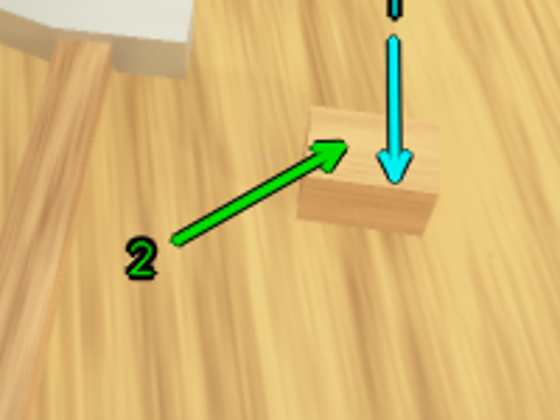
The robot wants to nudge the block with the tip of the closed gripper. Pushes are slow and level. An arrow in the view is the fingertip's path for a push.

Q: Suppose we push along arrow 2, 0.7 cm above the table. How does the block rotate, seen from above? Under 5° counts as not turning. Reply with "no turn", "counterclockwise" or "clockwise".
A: clockwise
